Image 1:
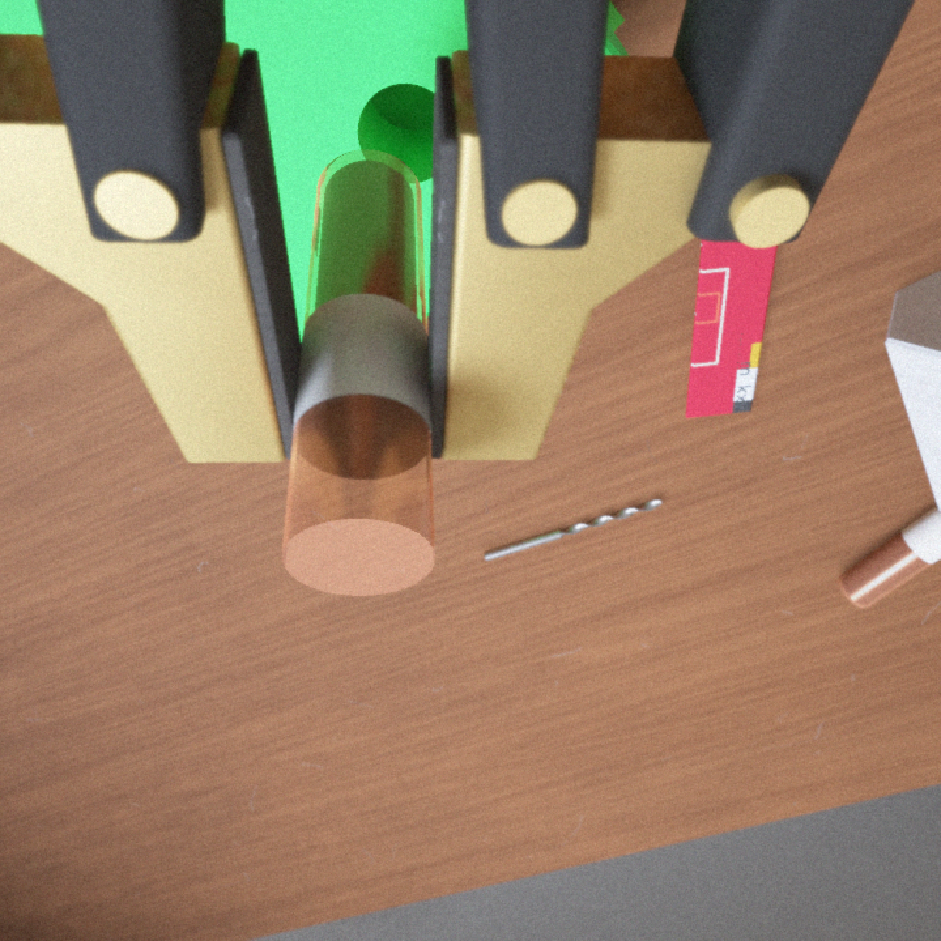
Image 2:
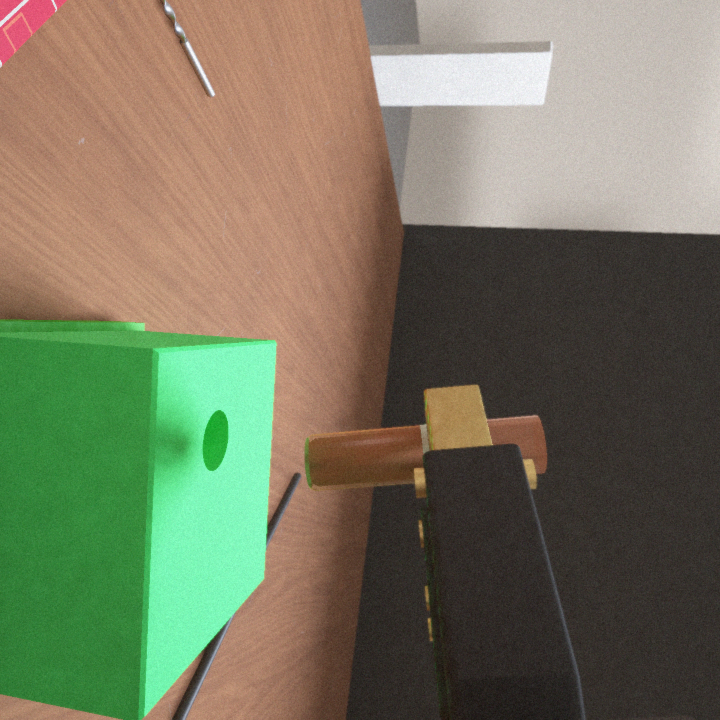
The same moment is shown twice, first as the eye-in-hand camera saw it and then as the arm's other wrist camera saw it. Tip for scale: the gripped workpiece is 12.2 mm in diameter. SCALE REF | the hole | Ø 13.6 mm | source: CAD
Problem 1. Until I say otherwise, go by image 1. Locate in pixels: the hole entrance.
[407, 135]

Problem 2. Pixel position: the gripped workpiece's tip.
[369, 192]

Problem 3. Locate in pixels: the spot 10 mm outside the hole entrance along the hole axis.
[405, 163]

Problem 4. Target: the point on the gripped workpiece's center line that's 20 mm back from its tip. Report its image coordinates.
[366, 308]

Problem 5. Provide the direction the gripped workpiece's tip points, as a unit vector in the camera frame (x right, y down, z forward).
[-0.06, -0.80, 0.59]

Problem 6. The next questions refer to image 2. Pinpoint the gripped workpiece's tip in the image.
[309, 463]

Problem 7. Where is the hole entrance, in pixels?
[216, 440]

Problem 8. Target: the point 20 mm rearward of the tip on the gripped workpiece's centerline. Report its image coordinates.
[400, 455]

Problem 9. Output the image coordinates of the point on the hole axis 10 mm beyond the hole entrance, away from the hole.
[258, 445]

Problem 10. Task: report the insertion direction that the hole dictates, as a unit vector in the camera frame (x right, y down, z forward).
[-0.98, -0.07, 0.19]

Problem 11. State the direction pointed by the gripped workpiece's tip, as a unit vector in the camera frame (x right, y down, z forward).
[-0.99, 0.09, 0.07]

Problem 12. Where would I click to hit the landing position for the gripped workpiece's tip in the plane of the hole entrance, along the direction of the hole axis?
[219, 453]

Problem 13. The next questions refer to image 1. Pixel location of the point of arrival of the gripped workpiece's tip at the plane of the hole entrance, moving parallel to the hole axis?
[379, 130]

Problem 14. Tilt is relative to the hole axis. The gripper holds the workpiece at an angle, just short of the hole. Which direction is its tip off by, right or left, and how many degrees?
Left, 4 degrees

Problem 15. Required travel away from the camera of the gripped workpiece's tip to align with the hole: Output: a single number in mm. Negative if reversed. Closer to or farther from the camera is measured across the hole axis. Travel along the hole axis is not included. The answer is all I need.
0

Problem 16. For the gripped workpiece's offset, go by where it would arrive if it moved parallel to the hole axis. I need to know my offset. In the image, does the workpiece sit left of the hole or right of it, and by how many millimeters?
Left of it, 4 mm

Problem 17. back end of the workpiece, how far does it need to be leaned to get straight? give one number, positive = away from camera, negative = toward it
-11°

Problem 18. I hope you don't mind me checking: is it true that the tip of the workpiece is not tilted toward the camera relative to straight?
No
